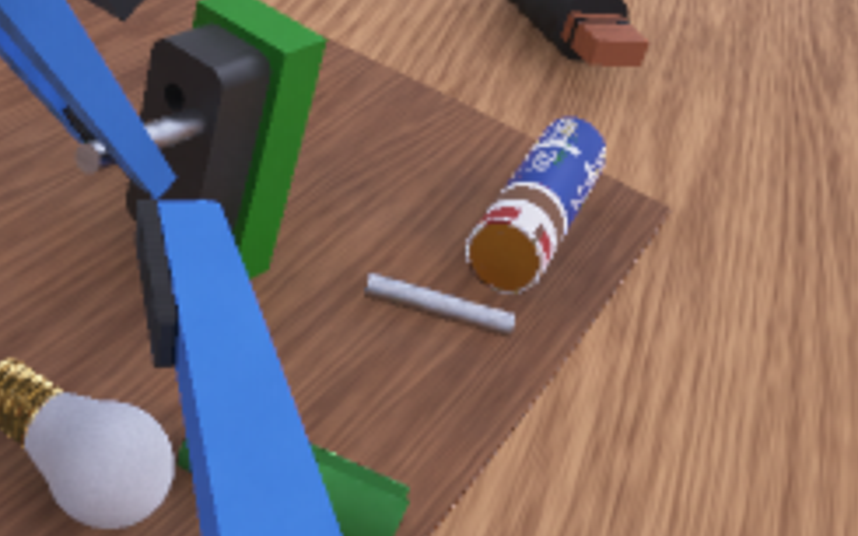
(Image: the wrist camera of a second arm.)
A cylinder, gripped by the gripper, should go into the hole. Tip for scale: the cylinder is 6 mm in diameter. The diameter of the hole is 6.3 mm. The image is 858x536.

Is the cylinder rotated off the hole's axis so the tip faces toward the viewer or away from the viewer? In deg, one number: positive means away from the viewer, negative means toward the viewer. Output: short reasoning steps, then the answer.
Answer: If it were straight, the cylinder would be seen about 48° from end-on
It's seen about 35° from end-on
Its rear end leans 48 - 35 = 13° toward the viewer, so its tip points away from the viewer
=> 13
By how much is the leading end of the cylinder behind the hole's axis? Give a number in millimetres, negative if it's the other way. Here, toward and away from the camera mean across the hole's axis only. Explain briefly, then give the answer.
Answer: Tip at (193, 122), hole at (174, 97)
Gap along the axis ≈ 1.1 mm
Pushed straight in, it lands at (197, 120)
Its miss has a component of 13.3 px toward the viewer
Scale that way ≈ 3.09 px/mm
Offset = 13.3 / 3.09 = 4.3 mm
=> -4.3
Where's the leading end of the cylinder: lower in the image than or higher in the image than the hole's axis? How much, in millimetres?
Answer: 6.5 mm lower
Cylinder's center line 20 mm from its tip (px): (140, 140)
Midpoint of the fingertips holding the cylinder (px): (128, 163)
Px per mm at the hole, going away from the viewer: 3.1
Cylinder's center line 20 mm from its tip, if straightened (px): (126, 148)
